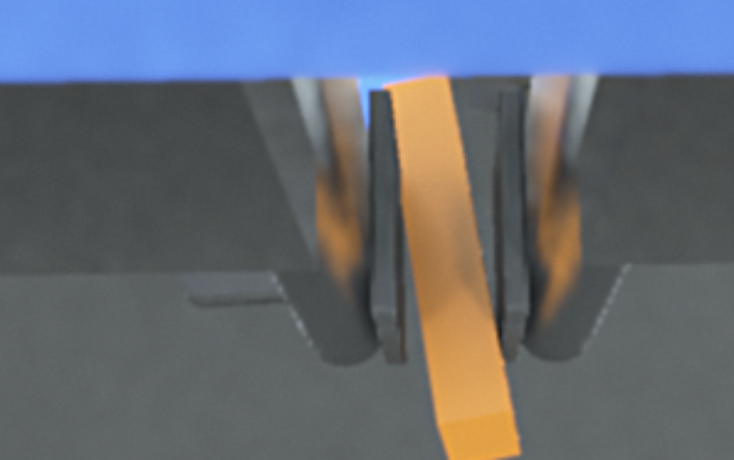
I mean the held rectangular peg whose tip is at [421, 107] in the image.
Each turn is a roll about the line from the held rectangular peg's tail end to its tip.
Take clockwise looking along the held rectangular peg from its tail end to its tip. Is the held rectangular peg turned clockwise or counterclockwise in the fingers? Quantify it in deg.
Counterclockwise, 7°

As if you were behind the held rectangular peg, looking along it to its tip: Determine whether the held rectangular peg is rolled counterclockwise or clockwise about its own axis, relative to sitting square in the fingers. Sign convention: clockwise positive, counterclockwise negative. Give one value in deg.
-7

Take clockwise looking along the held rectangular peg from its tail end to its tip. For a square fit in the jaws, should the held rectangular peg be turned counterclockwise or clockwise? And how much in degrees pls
Clockwise, 7°
